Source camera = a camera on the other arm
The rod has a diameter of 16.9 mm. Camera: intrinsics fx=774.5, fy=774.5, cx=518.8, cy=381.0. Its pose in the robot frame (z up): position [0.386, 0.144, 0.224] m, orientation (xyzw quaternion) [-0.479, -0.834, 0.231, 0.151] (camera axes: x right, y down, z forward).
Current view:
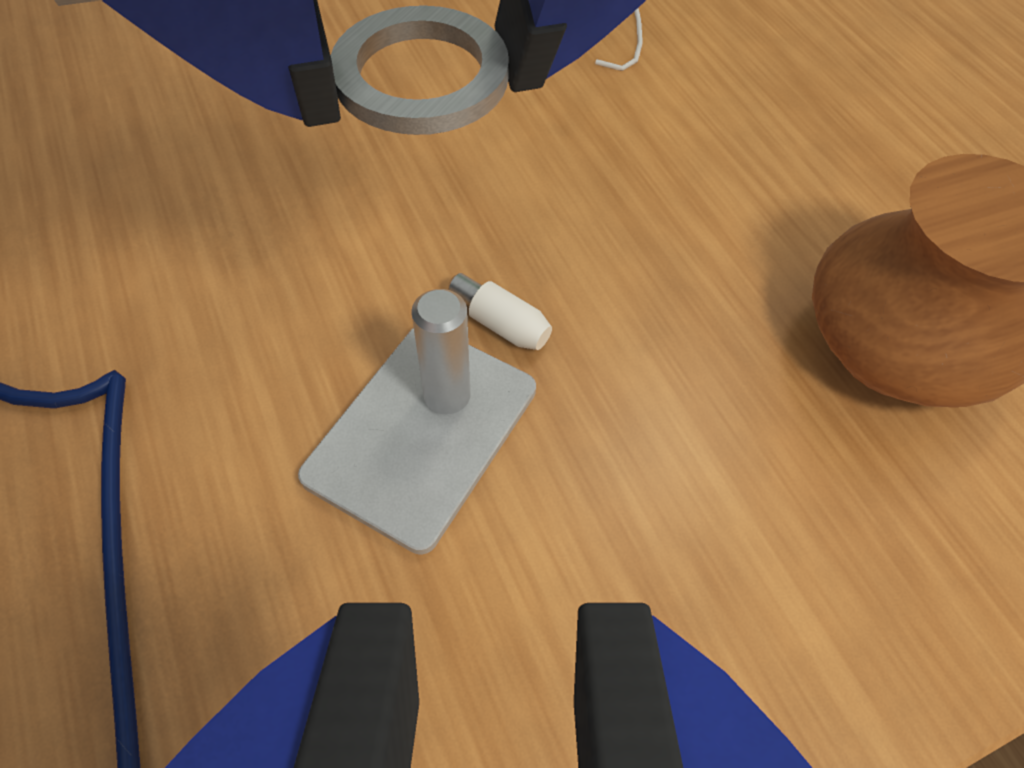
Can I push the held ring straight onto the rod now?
Yes. It's lined up and straight, so slide it straight on.
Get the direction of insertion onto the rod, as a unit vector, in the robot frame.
[0.00, 0.00, -1.00]
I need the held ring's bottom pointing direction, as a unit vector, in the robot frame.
[0.00, 0.00, -1.00]
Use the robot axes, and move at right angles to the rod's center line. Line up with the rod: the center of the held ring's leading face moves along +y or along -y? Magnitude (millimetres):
0.6 mm -y
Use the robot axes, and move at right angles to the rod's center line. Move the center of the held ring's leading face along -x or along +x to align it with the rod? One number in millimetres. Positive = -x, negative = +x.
-0.7
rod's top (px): (438, 306)
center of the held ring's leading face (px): (421, 76)
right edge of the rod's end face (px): (460, 304)
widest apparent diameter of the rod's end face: 43 px
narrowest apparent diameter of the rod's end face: 34 px
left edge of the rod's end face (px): (417, 308)
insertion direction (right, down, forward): [-0.03, 0.53, 0.85]
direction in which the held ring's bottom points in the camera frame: [-0.03, 0.53, 0.85]
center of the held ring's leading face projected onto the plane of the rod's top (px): (441, 305)
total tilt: 0°
